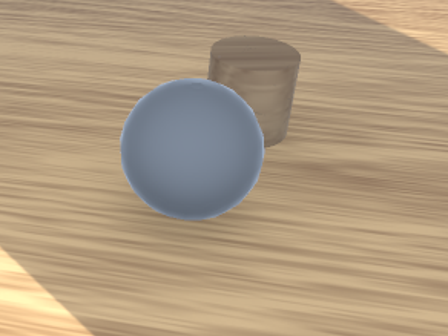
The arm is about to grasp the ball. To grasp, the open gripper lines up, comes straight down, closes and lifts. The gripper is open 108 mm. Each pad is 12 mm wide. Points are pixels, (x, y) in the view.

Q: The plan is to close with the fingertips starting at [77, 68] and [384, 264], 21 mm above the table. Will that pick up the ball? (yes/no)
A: yes
